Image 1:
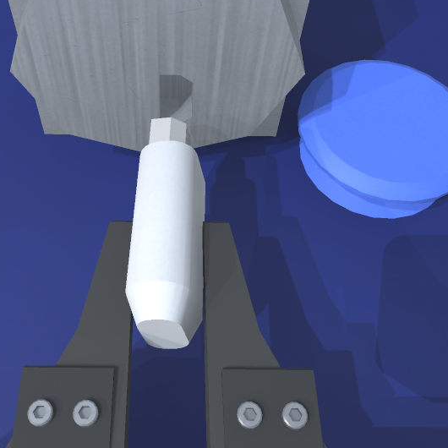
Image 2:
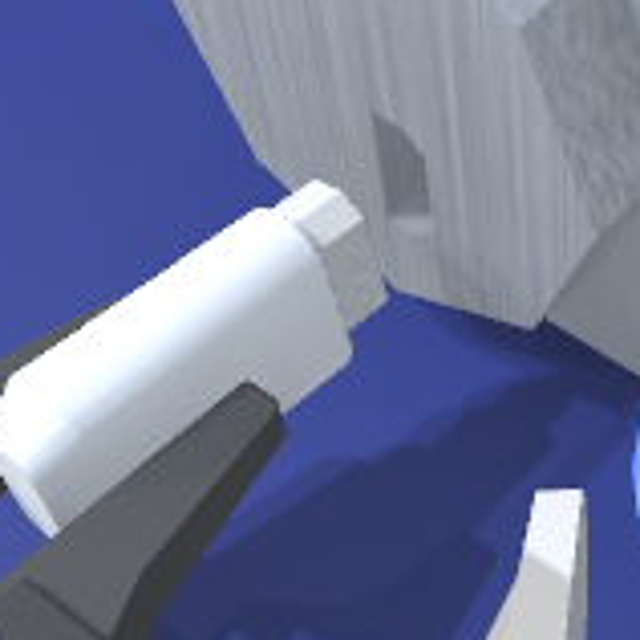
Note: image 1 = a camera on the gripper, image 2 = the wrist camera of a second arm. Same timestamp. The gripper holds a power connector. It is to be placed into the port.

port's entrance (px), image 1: (176, 100)
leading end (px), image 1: (175, 141)
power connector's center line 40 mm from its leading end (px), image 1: (166, 290)
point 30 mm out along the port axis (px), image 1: (175, 203)
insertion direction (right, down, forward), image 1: [0.01, -0.81, 0.58]
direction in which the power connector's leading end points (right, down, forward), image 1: [0.06, -0.78, 0.62]
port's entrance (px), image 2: (404, 181)
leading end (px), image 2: (356, 248)
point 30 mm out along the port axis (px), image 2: (232, 328)
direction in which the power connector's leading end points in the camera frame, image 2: [0.62, -0.59, 0.52]
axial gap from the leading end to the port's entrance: 9.6 mm
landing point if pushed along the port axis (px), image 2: (407, 204)
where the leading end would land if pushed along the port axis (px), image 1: (175, 111)
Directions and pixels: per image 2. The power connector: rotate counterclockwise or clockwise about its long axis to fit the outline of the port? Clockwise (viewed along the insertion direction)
clockwise
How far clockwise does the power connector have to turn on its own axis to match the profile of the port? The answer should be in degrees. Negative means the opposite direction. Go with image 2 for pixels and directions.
12
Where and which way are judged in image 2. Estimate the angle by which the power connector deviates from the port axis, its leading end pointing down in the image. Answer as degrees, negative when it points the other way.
4
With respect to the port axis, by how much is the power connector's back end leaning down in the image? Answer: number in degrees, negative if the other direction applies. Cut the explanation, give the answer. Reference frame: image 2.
-4
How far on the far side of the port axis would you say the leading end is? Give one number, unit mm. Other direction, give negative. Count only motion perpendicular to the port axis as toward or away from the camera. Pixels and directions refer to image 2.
3.5
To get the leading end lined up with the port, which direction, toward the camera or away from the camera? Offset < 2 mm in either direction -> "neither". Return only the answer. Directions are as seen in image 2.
toward
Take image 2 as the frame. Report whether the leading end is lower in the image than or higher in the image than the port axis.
lower
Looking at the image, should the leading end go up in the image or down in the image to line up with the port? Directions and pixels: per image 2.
up
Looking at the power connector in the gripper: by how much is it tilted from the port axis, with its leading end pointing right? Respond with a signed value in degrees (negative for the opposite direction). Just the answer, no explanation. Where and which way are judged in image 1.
3
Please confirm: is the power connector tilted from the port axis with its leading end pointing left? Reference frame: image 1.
no
